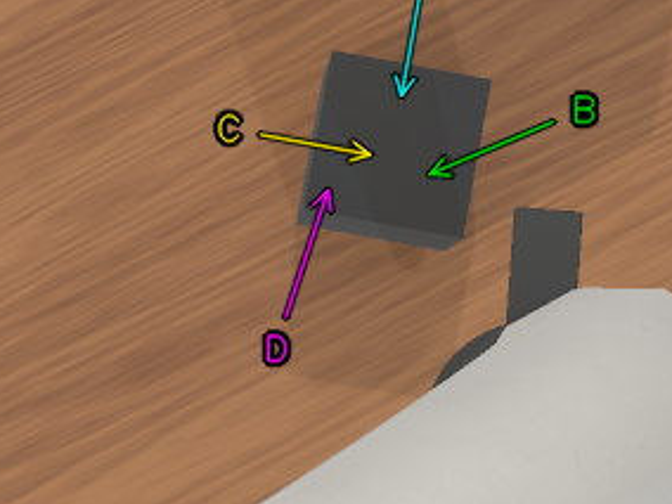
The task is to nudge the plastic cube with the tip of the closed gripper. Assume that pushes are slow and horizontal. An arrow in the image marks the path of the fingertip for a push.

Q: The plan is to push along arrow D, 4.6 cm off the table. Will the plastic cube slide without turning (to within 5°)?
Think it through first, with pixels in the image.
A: The push goes from (285, 317) to (328, 190).
In the image, it goes mostly up.
The center of mass is at (390, 153). Projected to the push's height, it's at (395, 147).
The push's line passes left of the center of mass.
Pushing up, left of the center of mass, turns it clockwise.
Answer: No.
